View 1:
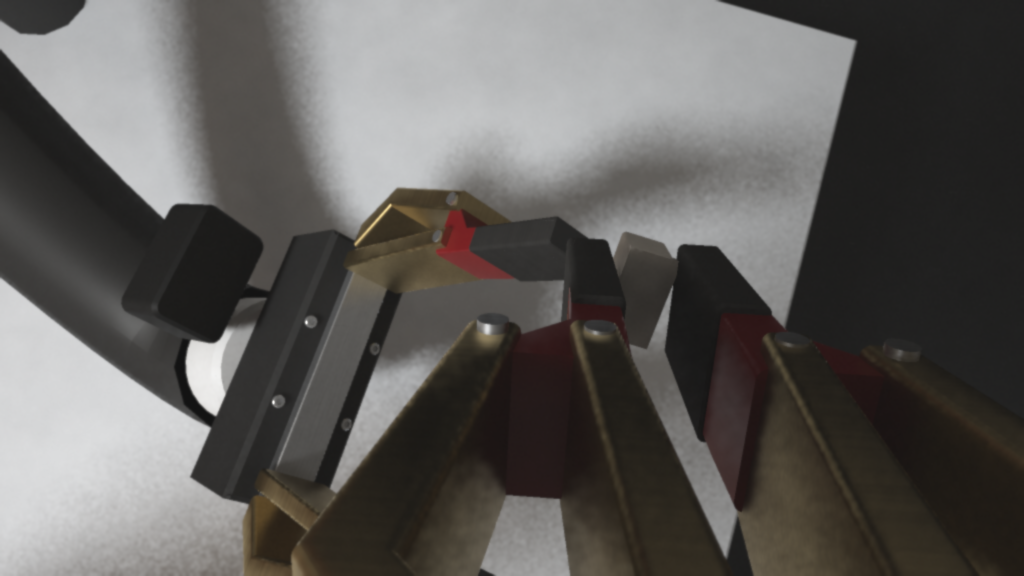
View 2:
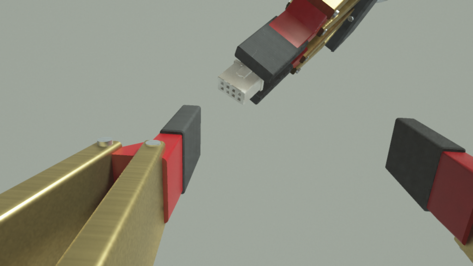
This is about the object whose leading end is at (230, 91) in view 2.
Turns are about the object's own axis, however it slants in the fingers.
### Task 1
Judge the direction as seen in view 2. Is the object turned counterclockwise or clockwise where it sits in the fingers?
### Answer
Counterclockwise
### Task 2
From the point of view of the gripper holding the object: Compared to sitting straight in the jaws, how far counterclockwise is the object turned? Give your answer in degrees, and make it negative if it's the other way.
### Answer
-14
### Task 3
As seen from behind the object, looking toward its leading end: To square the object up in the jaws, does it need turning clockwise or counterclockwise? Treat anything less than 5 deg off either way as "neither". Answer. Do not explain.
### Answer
Counterclockwise
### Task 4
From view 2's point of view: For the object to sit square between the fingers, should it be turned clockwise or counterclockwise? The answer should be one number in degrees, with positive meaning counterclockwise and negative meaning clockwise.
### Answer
-14
